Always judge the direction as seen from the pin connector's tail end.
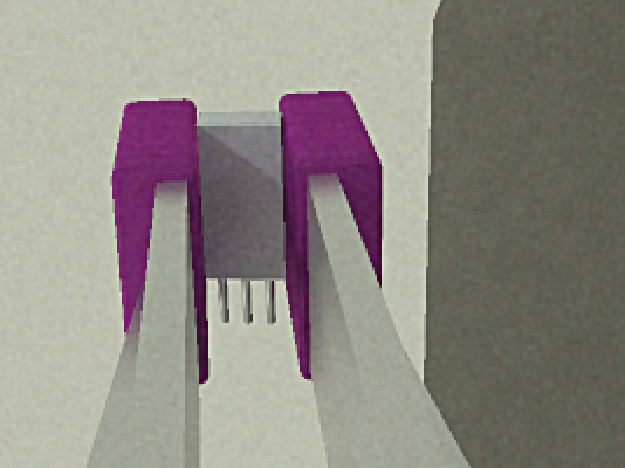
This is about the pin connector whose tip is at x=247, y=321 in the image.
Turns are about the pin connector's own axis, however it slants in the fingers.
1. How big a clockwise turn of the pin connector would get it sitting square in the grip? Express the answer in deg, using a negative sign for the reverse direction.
-6
